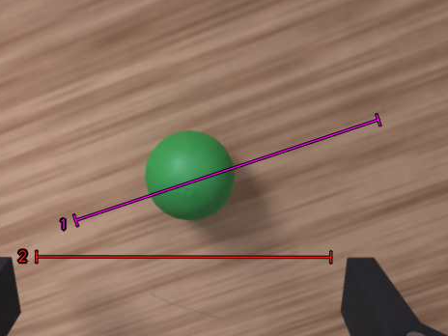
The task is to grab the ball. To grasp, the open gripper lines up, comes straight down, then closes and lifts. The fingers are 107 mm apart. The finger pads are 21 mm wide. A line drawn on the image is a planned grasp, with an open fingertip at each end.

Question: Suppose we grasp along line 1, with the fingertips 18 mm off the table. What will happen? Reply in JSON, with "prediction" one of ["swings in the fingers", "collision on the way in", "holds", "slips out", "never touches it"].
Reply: {"prediction": "holds"}
